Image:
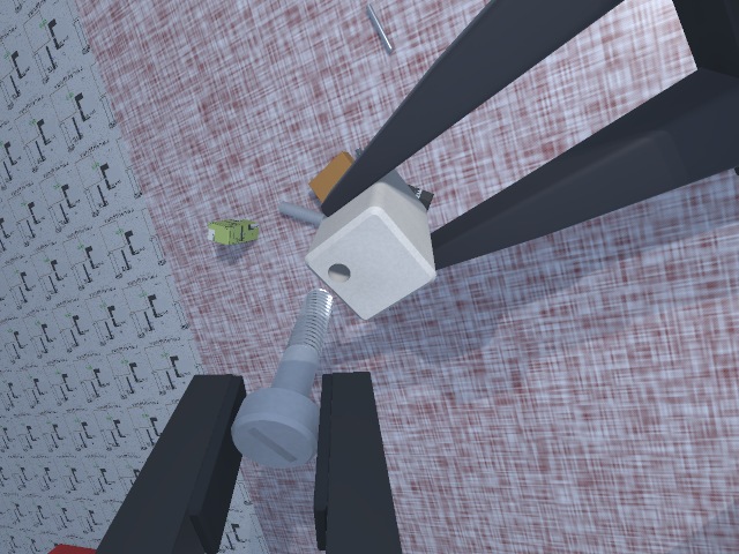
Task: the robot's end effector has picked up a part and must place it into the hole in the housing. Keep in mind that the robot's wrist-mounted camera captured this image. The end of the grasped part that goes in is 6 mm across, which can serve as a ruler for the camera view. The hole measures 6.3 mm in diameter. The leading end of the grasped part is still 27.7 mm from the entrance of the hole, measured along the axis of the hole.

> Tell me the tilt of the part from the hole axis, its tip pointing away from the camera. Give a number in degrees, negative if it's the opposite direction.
-0.9
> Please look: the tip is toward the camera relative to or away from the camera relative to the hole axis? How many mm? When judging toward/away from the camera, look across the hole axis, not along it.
10.6 mm toward
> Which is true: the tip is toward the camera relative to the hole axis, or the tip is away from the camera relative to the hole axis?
Toward
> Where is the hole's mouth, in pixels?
(339, 273)
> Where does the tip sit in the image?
(320, 299)
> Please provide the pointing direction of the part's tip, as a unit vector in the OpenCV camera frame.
[0.09, -0.54, 0.84]
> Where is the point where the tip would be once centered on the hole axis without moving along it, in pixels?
(320, 341)
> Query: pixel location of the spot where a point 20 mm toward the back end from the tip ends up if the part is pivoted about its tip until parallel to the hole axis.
(295, 376)
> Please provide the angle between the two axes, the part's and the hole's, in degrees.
1.0
